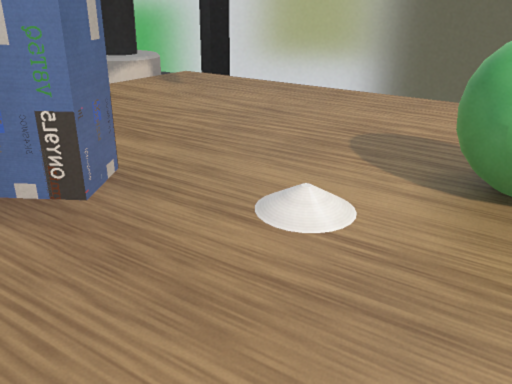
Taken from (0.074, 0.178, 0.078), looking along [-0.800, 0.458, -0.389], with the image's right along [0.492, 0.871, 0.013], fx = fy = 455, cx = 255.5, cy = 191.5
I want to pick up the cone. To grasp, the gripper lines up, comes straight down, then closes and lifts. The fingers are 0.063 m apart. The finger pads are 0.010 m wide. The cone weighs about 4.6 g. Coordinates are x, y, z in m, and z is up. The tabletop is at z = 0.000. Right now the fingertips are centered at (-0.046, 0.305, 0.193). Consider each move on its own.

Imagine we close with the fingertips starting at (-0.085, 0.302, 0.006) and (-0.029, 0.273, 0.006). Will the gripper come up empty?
Yes.

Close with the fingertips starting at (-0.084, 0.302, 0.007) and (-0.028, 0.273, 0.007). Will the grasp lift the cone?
No

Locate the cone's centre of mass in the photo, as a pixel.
(305, 202)
